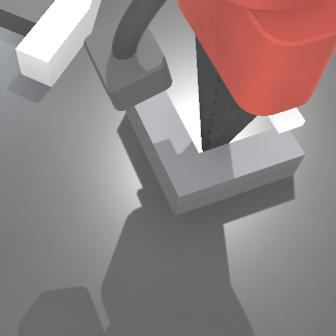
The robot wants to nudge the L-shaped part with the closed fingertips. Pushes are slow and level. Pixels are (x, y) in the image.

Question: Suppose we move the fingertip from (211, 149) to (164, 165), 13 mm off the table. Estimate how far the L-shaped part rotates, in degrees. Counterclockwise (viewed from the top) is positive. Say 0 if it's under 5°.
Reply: 0
